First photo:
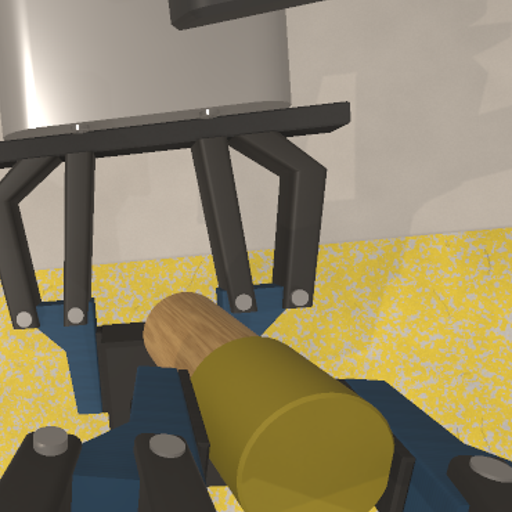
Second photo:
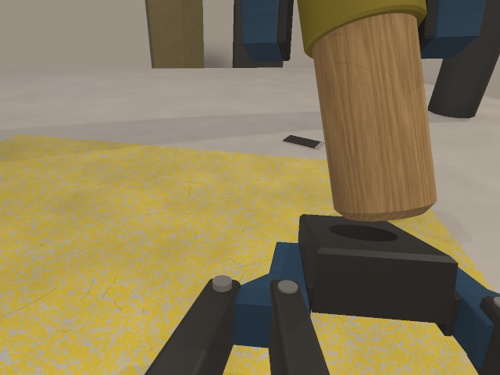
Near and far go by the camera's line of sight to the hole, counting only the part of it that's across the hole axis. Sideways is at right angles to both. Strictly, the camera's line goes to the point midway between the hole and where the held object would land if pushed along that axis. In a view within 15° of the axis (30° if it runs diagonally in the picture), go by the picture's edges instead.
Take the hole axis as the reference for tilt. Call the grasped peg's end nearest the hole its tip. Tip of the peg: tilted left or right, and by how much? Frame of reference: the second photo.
Right by 11.4°
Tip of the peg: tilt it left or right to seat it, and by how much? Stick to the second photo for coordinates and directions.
Left by 11.4°
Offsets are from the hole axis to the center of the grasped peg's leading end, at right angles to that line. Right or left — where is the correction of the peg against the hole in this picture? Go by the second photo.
Left
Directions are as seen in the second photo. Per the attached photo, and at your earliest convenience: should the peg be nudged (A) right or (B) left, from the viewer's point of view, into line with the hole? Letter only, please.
B
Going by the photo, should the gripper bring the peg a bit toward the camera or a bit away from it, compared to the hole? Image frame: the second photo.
A bit away from the camera, 27.5 mm.
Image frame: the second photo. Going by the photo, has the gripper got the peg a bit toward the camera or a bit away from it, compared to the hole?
A bit toward the camera, 27.5 mm.
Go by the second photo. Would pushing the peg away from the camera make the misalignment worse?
No
